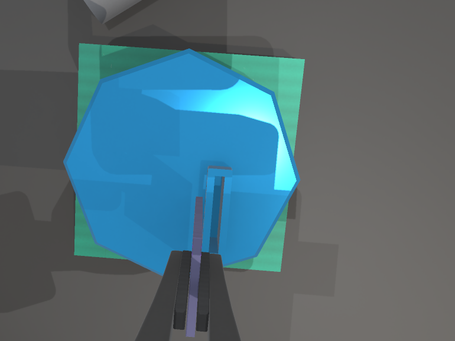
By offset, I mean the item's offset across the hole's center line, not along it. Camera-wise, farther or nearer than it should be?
Farther

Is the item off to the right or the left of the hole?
It's off to the left.
